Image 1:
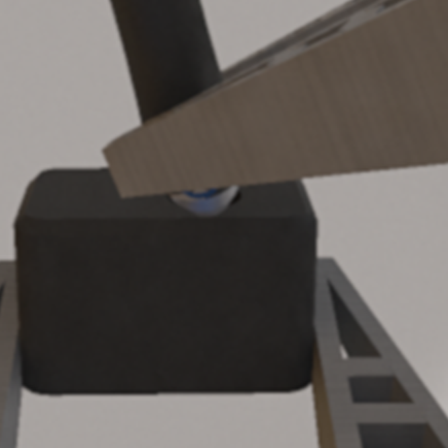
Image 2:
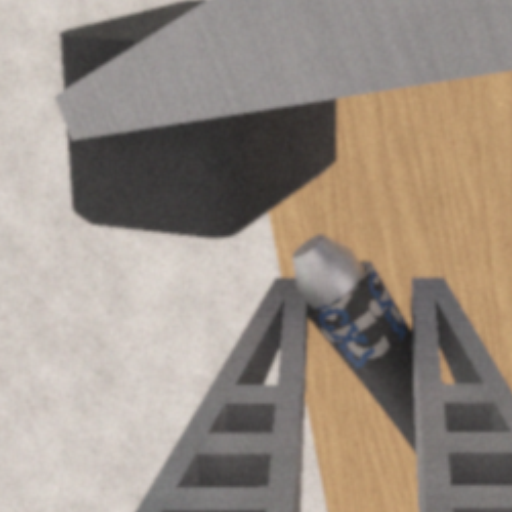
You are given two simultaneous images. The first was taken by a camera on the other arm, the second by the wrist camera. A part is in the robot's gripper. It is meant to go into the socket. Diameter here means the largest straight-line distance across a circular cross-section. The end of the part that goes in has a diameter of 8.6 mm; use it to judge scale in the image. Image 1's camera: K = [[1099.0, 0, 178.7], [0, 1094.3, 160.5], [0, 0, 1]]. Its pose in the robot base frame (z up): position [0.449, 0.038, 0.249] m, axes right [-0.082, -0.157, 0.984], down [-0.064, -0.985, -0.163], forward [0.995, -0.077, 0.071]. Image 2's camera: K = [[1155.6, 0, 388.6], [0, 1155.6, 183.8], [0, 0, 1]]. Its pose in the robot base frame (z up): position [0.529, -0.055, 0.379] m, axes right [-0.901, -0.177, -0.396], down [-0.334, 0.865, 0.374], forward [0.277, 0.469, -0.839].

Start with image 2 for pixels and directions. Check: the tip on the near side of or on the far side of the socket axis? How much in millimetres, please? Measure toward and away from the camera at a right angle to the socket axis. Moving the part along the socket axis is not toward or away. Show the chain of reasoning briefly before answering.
Image 2: tip at (308, 245), socket at (212, 204)
Image 1: tip at (209, 199), socket at (204, 195)
Let g be the gap along the axis, d the offset away from image 2's camera, and s the offset to the right in image 2
s ≈ 12.3 mm
In image 2 it looks 5.8 mm out along the axis: 0.96 g - 0.29 d + 0.01 s = 5.8
In image 1 it looks 0.6 mm across the axis (right is positive): -0.93 d - 0.37 s = 0.6
Solving: g = 4.2 mm, d = -5.5 mm
So: 5.5 mm to the near side

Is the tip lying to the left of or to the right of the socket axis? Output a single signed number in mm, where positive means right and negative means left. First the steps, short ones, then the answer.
Tip at (308, 245), socket at (212, 204)
Gap along the axis ≈ 4.2 mm
Pushed straight in, it lands at (308, 214)
Its miss has a component of 95.3 px right
Scale that way ≈ 7.76 px/mm
Offset = 95.3 / 7.76 = 12.3 mm
So: 12.3

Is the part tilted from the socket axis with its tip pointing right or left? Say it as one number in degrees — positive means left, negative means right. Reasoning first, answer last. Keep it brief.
Tip at (308, 245)
20 mm back along its center line: (391, 364)
If it were straight, that would be at (310, 387)
The difference has a component of 80.6 px right
At about 7.47 px/mm, that's 80.6 / 7.47 = 10.8 mm
Its rear end leans asin(10.8 / 20) = 33° that way, so its tip points left
So: 33
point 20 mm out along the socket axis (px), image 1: (204, 44)
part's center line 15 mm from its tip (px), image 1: (185, 113)
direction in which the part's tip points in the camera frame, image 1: [0.19, 0.65, 0.74]
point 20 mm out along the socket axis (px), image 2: (217, 345)
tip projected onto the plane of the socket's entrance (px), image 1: (208, 232)

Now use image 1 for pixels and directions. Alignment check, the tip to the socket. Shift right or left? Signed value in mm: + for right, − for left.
-0.6

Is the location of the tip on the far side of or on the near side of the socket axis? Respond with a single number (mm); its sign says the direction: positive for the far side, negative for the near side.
-13.5

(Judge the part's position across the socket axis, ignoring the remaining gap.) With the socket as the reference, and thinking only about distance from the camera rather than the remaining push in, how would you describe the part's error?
Closer to the camera than the target
